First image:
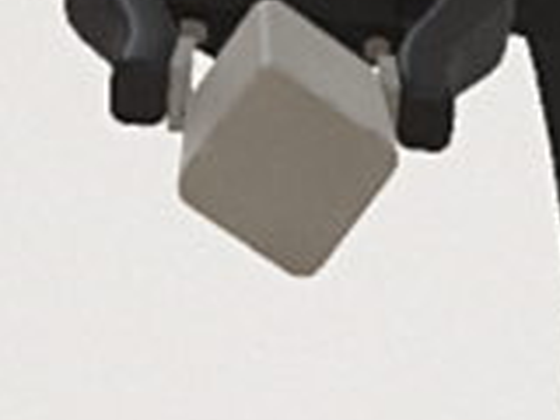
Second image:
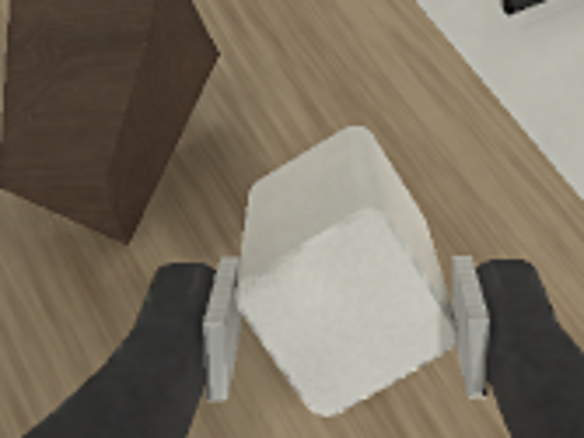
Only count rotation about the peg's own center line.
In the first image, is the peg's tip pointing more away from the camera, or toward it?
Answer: Toward
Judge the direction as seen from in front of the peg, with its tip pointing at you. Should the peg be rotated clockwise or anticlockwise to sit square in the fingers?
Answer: Anticlockwise
